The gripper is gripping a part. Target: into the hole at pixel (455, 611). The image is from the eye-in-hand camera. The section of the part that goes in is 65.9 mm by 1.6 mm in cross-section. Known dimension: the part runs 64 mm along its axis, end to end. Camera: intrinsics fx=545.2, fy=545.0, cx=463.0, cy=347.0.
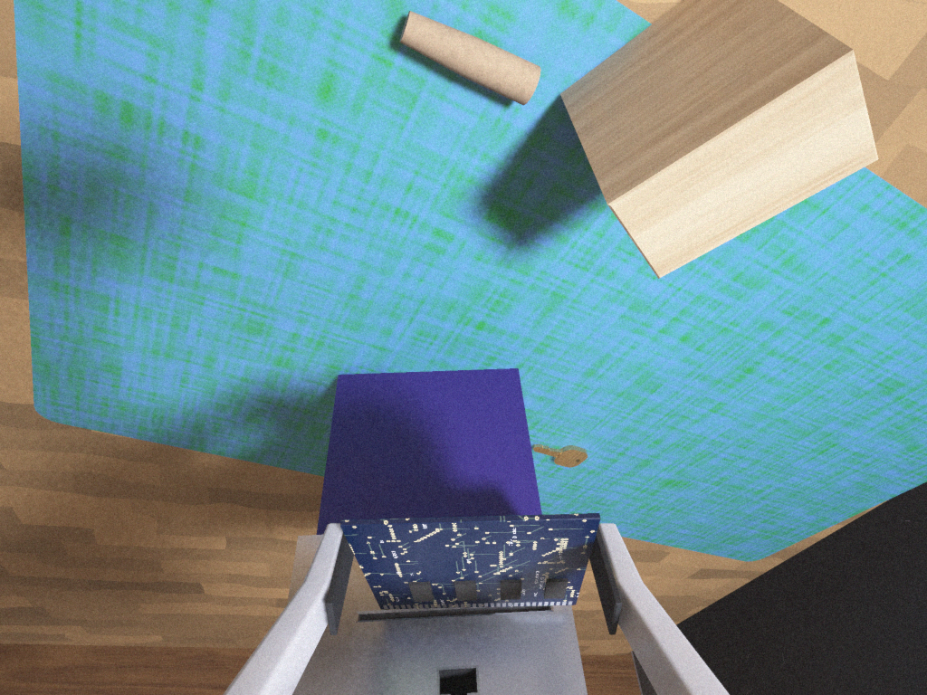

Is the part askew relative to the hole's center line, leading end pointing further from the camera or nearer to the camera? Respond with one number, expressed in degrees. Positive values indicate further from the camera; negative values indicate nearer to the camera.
0.3
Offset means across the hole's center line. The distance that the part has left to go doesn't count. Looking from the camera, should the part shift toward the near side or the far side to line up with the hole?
Near side
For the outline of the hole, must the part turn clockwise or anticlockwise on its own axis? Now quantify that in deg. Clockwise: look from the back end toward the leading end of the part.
2.8 degrees anticlockwise
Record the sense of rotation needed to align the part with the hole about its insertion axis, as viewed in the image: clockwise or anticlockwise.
anticlockwise
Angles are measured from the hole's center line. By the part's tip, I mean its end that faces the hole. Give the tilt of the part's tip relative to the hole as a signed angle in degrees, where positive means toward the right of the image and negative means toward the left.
+3.4°
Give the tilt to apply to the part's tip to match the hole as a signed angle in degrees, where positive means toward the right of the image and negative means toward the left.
-3.4°
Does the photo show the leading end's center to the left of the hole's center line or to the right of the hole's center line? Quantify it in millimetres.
7.5 mm right
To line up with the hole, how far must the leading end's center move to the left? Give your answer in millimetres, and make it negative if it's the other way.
7.5
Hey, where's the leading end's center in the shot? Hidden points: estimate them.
x=477, y=605
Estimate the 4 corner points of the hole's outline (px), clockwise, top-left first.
x=360, y=613, x=548, y=603, x=549, y=609, x=359, y=619
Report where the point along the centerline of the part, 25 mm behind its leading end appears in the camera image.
x=474, y=577
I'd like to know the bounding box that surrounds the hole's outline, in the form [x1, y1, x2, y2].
[359, 603, 549, 619]
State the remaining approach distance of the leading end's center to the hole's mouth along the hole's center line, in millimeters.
4.0 mm
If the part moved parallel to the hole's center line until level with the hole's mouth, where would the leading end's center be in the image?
x=477, y=608
